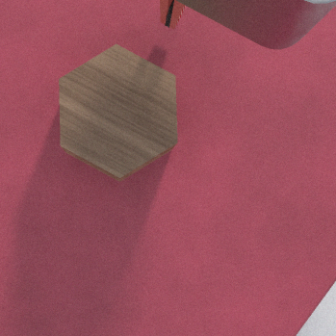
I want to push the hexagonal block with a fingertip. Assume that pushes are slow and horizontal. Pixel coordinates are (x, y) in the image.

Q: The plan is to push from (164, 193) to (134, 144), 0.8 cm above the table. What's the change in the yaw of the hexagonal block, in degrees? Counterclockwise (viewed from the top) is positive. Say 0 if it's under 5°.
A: 0
